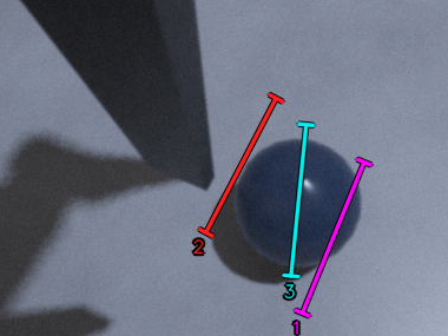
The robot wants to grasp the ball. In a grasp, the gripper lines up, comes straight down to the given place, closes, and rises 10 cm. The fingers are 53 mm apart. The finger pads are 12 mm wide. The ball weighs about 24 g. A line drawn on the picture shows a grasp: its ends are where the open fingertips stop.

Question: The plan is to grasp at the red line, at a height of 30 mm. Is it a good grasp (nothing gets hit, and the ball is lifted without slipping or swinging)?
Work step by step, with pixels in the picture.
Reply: Open fingertips: (205, 232) and (276, 98)
Way in: clear.
The fingers overlap it by 5 mm from their tips.
They meet a corner or a slope.
That's too steep for friction to hold.
Answer: No
